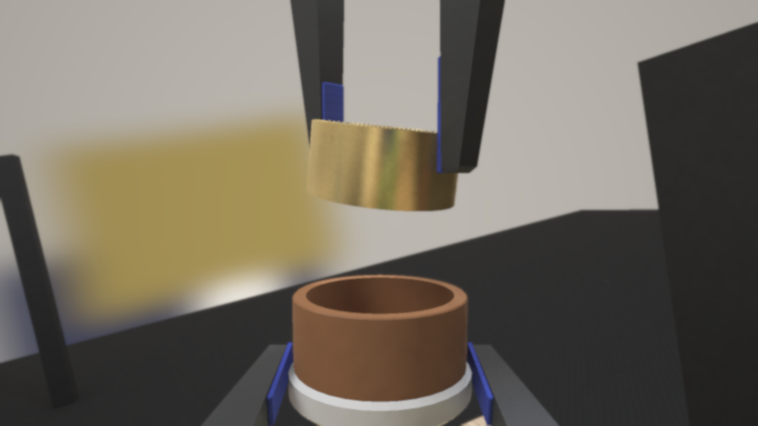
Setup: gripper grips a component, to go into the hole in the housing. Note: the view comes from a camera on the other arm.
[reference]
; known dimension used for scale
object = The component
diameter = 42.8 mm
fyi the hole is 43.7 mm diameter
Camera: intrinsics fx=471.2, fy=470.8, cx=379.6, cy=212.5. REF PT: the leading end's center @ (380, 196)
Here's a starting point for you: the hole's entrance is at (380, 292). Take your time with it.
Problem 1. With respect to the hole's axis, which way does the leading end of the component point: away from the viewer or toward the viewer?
Away
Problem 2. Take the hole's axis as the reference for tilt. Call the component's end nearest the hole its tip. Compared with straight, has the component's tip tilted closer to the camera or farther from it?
Farther from the camera.
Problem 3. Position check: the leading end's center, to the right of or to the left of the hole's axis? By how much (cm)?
Right, 0.03 cm
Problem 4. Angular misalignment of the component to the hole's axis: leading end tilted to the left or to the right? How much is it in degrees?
Left, 6 deg
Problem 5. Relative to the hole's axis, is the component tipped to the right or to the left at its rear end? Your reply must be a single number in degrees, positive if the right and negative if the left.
6
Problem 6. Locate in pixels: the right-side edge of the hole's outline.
(453, 292)
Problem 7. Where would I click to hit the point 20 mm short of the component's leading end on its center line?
(387, 126)
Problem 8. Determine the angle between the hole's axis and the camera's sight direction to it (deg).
76 deg
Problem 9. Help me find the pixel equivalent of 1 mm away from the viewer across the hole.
0.8
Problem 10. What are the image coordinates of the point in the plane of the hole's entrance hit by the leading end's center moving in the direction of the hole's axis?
(380, 292)
